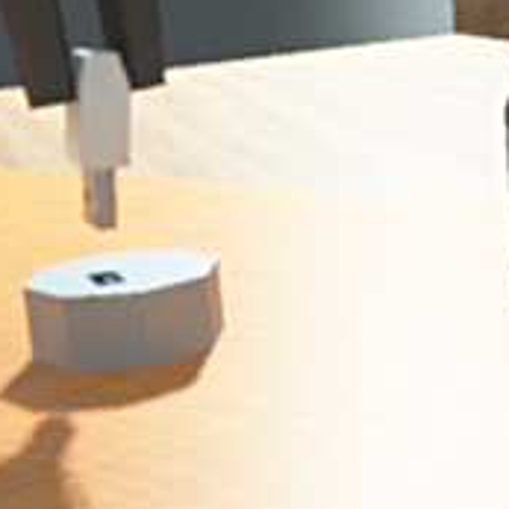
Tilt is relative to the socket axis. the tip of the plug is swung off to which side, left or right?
left
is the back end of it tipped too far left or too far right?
right
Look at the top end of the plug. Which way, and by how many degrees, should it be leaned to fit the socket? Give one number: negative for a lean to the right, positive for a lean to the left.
+5°
